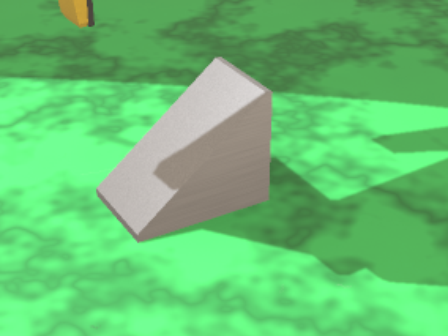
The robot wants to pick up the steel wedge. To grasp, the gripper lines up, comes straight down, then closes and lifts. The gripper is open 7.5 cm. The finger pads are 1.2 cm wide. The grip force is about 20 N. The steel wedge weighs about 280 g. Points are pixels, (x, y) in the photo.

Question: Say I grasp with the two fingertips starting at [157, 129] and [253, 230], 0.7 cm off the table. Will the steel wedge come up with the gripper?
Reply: Yes.
